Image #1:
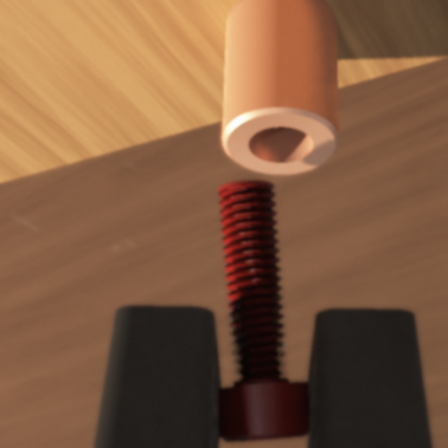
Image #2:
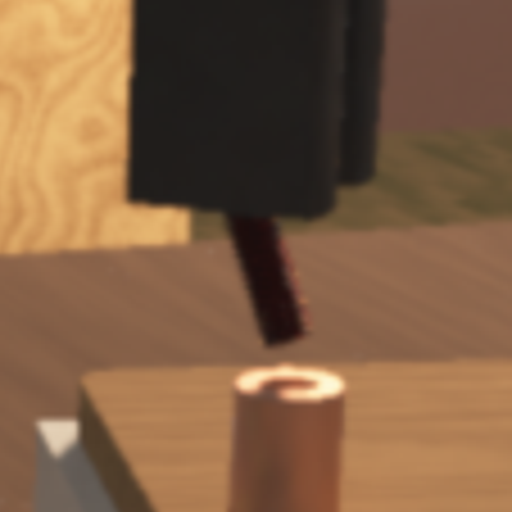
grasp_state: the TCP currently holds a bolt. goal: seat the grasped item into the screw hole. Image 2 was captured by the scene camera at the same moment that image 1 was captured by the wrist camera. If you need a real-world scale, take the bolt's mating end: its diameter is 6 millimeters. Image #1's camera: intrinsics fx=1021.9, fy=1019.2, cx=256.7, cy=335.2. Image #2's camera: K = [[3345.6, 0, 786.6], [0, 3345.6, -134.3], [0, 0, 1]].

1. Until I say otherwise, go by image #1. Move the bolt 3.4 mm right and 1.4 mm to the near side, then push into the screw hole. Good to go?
No. Swing the bolt's rear end 5° left and 19° to the near side, pivoting on its tip. Then make that move, and push it straight in.
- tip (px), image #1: [246, 186]
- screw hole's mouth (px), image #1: [280, 145]
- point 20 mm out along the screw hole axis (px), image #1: [279, 324]
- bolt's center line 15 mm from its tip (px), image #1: [257, 332]
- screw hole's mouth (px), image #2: [290, 383]
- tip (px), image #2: [287, 338]
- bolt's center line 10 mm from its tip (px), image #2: [261, 252]
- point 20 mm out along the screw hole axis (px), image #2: [299, 200]
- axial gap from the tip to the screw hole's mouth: 4.0 mm
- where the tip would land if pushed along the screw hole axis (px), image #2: [286, 374]
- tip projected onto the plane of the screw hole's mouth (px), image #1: [247, 152]
